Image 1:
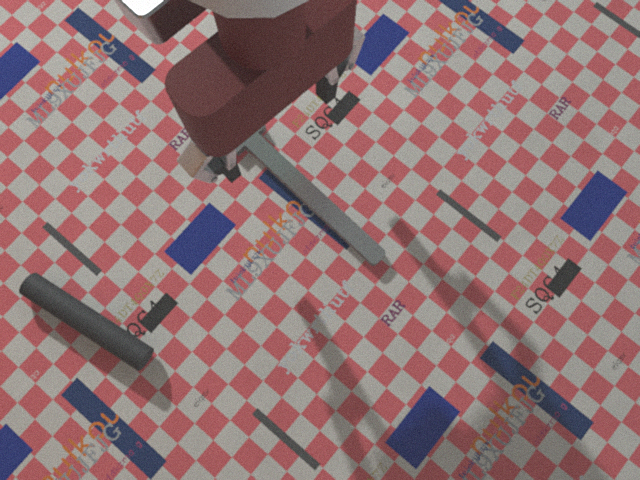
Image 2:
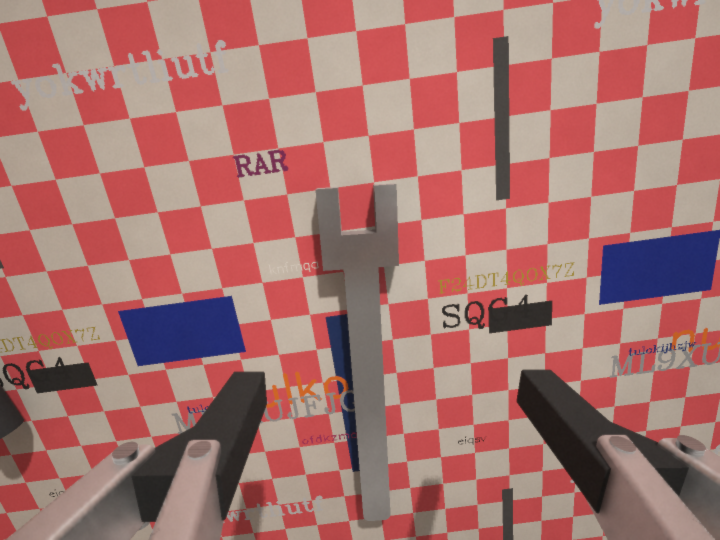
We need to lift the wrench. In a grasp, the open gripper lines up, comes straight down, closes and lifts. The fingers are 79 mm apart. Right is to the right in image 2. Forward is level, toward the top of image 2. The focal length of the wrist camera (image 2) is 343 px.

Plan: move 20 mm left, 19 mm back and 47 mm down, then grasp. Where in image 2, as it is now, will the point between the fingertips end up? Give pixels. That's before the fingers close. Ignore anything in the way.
(337, 362)

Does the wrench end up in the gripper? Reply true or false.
true

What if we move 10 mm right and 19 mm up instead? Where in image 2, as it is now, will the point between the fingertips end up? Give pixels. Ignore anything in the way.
(438, 431)
